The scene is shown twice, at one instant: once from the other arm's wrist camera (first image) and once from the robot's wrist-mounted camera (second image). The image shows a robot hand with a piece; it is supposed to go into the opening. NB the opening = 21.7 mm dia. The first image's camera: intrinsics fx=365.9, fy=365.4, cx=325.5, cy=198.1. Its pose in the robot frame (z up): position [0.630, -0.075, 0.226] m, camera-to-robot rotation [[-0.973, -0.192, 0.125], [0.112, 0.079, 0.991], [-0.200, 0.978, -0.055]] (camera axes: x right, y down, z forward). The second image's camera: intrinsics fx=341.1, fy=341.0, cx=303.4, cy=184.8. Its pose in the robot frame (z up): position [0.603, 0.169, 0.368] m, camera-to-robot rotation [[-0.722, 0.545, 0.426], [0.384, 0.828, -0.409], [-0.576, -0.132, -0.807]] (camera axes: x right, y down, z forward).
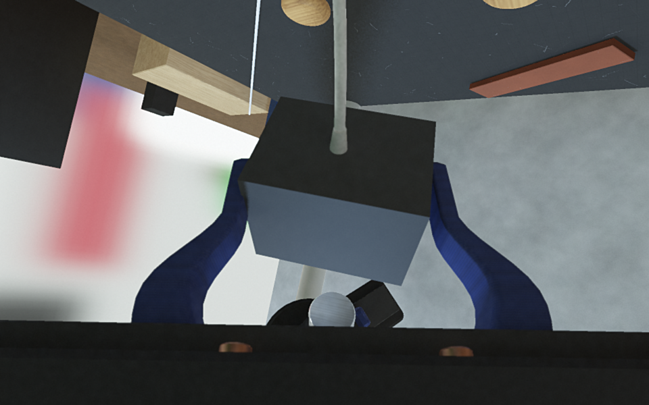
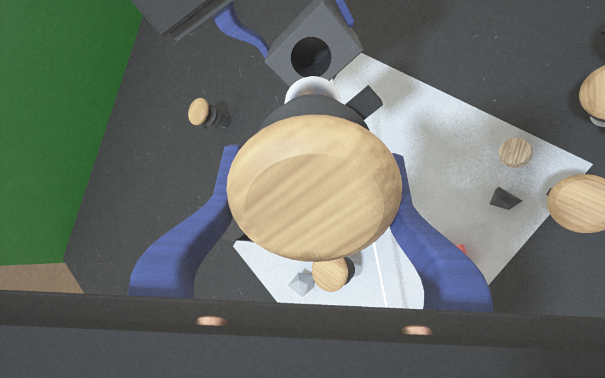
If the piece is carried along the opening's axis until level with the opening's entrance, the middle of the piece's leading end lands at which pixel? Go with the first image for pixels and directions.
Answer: (339, 232)

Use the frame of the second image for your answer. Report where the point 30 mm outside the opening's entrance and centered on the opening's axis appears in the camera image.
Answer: (311, 77)

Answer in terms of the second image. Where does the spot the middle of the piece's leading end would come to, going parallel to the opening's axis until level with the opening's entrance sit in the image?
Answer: (312, 52)

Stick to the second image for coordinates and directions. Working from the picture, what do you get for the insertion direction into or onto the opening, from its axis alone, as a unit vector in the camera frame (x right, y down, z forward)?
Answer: [0.02, -0.60, 0.80]

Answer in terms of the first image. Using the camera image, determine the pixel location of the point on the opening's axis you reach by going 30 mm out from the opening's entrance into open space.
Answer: (330, 271)

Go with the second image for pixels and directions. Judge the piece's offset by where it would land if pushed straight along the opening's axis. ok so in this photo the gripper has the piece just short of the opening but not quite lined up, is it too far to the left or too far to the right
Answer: too far to the right

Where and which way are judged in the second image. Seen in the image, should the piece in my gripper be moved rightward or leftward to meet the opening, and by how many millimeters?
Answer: Leftward, 0.7 mm

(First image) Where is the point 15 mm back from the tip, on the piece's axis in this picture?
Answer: (331, 324)

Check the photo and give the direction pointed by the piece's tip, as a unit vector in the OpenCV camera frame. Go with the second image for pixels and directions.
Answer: [0.02, -0.59, 0.80]

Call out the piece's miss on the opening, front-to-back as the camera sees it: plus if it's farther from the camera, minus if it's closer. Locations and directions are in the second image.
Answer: -2.9 mm

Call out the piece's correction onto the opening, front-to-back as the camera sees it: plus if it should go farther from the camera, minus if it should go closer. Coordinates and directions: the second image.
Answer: +2.9 mm

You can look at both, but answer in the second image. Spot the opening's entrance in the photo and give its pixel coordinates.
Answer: (311, 58)

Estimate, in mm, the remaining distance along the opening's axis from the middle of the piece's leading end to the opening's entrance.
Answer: 65.4 mm

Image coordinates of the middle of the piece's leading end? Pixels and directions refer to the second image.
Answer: (312, 103)

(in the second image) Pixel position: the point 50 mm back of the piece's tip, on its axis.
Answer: (313, 181)

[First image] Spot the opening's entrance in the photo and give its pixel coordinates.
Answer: (333, 226)

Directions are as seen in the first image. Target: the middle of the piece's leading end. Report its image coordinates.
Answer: (332, 312)
